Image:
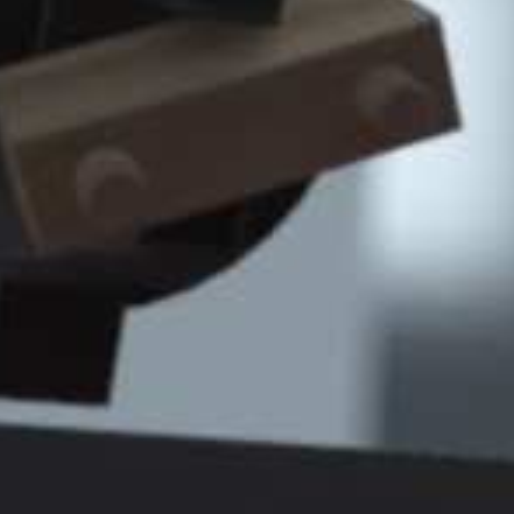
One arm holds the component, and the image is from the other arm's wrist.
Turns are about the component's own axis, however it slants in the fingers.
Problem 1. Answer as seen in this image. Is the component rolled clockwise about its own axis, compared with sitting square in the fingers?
No
